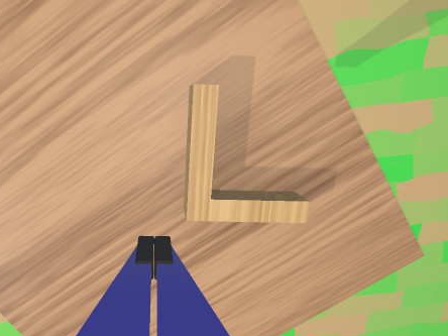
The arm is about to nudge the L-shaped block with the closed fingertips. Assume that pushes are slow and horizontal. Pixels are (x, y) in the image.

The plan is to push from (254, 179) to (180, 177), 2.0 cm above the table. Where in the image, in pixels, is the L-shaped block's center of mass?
(223, 176)

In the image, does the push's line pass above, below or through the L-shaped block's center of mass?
Through it

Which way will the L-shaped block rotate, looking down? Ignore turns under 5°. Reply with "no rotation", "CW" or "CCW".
no rotation
